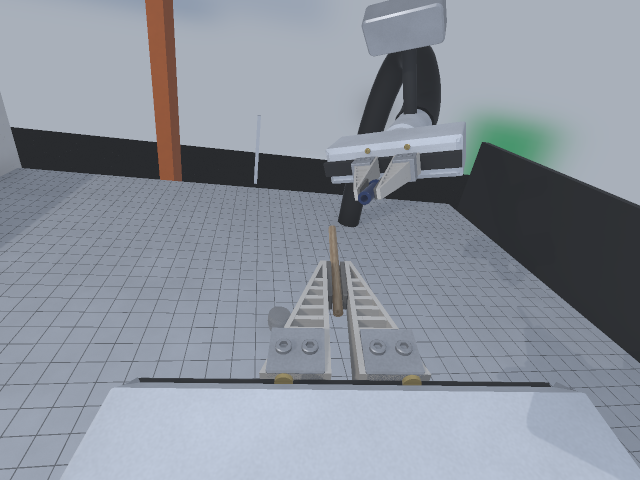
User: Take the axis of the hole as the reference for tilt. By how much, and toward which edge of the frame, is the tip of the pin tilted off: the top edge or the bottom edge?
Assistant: 10° toward the top edge
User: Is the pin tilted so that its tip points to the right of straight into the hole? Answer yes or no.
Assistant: no
